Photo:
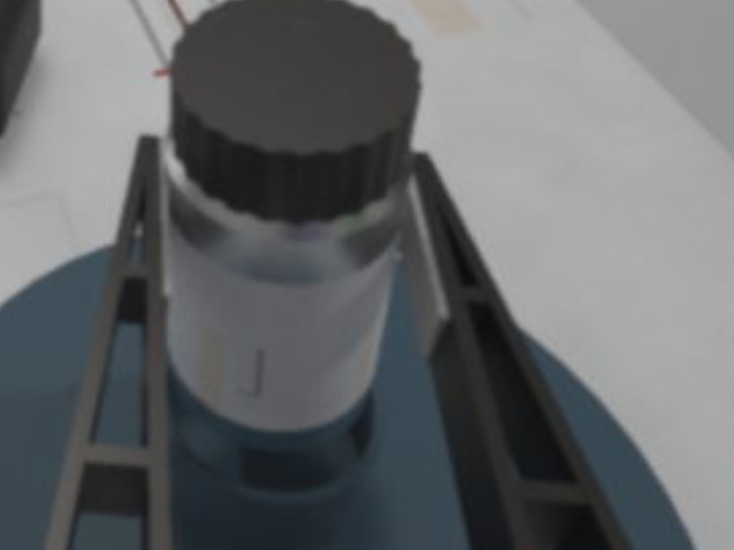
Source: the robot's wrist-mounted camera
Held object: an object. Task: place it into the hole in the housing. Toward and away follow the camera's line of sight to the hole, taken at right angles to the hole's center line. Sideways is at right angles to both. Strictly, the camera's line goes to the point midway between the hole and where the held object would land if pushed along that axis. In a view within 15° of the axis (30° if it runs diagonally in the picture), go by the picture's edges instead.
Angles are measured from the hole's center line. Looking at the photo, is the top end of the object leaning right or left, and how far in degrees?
Left, 3.8°
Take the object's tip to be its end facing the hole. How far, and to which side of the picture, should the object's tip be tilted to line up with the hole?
3.8° to the left
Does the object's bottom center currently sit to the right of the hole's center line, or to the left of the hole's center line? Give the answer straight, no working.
Left
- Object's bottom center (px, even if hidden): (267, 366)
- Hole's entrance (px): (269, 393)
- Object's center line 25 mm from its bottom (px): (275, 267)
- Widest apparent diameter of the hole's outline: 216 px
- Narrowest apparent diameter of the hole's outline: 175 px
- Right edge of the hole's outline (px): (375, 424)
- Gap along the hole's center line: 7.5 mm
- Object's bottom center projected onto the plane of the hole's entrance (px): (262, 393)
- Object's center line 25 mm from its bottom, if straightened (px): (288, 266)
